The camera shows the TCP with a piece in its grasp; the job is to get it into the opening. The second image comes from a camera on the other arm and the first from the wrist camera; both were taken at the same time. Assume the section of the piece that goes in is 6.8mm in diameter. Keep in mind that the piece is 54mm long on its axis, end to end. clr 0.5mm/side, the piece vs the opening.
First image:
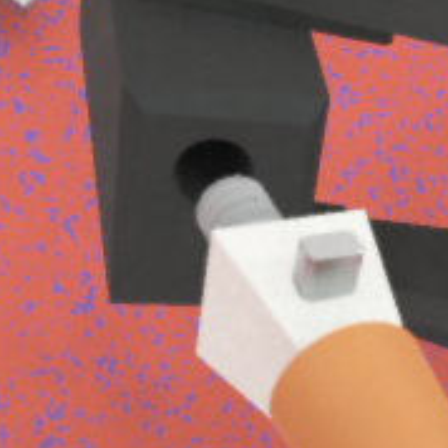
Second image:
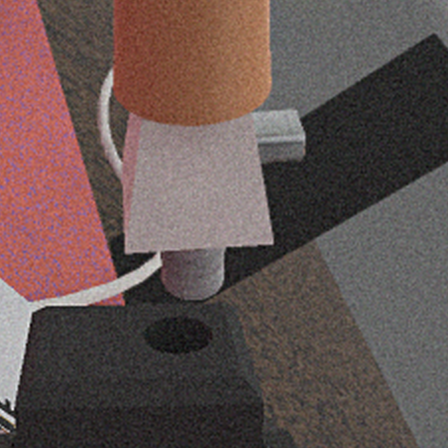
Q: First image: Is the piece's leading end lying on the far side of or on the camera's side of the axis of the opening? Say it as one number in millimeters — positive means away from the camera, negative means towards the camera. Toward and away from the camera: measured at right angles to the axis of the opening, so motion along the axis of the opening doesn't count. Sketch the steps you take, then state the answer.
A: The first image: leading end at (229,204), opening at (214,174)
The second image: leading end at (192,279), opening at (176,333)
Let g be the gap along the axis, d the offset away from the first image's camera, and s the offset to the right in the first image
s ≈ 0.8 mm
In the first image it looks 2.9 mm out along the axis: 0.56 g + 0.83 d = 2.9
In the second image it looks 6.1 mm out along the axis: 0.85 g - 0.18 d - 0.5 s = 6.1
Solving: g = 7.3 mm, d = -1.5 mm
Final answer: -1.5

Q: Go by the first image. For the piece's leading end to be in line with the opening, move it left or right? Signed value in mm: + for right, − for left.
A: -0.8

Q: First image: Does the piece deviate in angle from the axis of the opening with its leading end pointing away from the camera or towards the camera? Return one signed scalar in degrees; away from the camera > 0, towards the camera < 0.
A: -7
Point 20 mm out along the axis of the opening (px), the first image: (239,303)
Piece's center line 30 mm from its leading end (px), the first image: (371,423)
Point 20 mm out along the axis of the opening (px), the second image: (178,171)
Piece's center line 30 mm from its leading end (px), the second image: (191,33)
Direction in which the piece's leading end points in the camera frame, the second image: [0.06, 0.78, 0.63]
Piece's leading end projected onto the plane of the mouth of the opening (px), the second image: (191,335)
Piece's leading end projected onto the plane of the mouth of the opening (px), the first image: (220,160)
